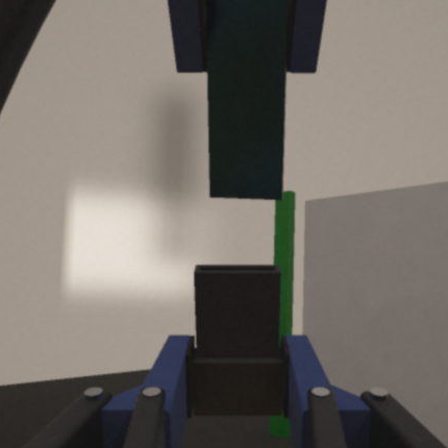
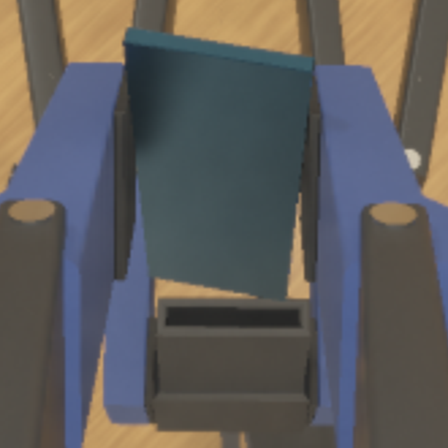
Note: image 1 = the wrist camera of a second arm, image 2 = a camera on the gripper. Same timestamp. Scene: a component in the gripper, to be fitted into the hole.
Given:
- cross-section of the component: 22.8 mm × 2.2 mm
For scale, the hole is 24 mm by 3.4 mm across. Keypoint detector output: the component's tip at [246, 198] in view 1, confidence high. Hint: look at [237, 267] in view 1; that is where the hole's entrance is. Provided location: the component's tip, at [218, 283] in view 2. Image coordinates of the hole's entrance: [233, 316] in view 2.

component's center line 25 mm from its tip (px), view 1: [246, 115]
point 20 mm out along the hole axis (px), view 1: [237, 207]
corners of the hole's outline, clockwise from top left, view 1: [200, 266], [274, 266], [275, 269], [199, 269]
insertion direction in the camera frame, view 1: [0.00, 0.94, 0.33]
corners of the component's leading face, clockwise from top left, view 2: [151, 264], [288, 289], [286, 302], [148, 277]
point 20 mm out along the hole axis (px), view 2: [235, 272]
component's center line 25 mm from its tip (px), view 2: [218, 221]
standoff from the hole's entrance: 2.2 cm
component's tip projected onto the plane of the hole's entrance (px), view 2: [218, 331]
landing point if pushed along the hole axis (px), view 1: [245, 265]

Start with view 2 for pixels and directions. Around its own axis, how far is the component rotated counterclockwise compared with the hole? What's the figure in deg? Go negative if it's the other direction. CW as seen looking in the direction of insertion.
-10

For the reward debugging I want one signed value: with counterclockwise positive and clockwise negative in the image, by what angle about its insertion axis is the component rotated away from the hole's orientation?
-10°

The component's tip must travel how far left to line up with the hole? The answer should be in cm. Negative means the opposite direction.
-0.3

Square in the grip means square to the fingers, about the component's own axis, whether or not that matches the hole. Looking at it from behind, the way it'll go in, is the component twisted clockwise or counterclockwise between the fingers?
clockwise

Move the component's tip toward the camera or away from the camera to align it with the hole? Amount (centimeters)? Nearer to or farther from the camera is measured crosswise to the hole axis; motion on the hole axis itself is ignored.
0.3 cm away

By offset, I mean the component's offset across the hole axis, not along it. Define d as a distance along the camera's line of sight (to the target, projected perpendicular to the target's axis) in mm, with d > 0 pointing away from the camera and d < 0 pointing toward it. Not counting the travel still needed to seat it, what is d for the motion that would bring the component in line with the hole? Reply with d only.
3

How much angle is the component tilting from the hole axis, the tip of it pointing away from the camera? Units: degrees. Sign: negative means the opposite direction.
1

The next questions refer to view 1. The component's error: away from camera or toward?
Away from the camera.

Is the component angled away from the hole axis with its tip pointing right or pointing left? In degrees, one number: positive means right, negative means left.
0
